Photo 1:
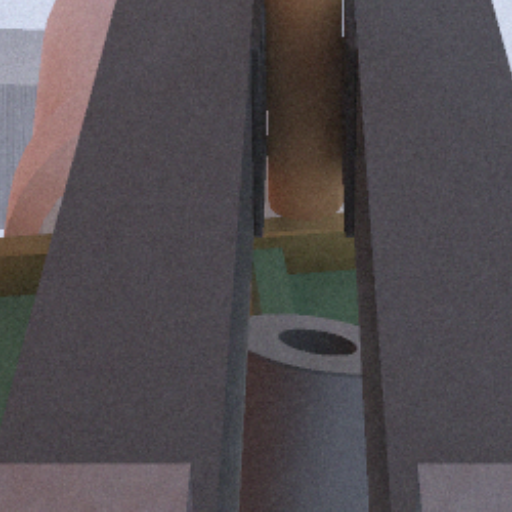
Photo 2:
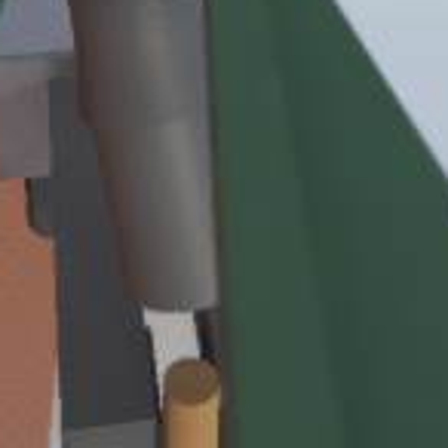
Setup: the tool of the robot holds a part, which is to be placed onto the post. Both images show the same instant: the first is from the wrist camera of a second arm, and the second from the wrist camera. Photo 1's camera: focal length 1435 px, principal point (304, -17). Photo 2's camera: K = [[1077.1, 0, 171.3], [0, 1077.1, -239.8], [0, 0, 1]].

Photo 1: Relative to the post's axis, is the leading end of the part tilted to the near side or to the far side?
Far side

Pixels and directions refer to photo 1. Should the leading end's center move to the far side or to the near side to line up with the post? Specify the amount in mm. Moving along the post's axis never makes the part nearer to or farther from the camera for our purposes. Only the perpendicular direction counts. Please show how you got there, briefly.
Photo 1: leading end at (317, 342), post at (305, 201)
Photo 2: leading end at (193, 272), post at (190, 381)
Let g be the gap along the axis, d the offset away from photo 1's camera, and s the offset to the right in photo 1
s ≈ 1.0 mm
In photo 1 it looks 13.5 mm out along the axis: 0.88 g - 0.48 d = 13.5
In photo 2 it looks 12.0 mm out along the axis: 0.65 g - 0.75 d + 0.11 s = 12.0
Solving: g = 12.7 mm, d = -4.9 mm
Answer: 4.9 mm to the far side

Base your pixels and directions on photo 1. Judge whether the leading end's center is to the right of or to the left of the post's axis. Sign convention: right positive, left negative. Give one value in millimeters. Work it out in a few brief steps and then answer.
Leading end at (317, 342), post at (305, 201)
Gap along the axis ≈ 12.7 mm
Pushed straight on, it lands at (316, 227)
Its miss has a component of 10.8 px right
Scale that way ≈ 10.44 px/mm
Offset = 10.8 / 10.44 = 1.0 mm
Answer: +1.0
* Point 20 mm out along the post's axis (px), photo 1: (307, 375)
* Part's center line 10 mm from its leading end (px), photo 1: (302, 442)
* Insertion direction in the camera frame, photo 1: [-0.01, -0.94, -0.34]
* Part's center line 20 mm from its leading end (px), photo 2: (161, 123)
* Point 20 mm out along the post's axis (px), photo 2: (190, 258)
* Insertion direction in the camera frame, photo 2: [0.01, 0.94, 0.34]
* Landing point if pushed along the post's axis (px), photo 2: (193, 347)

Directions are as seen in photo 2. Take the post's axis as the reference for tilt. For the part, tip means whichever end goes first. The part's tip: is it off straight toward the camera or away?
Toward, by 16°.

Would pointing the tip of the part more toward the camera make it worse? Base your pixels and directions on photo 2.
Yes
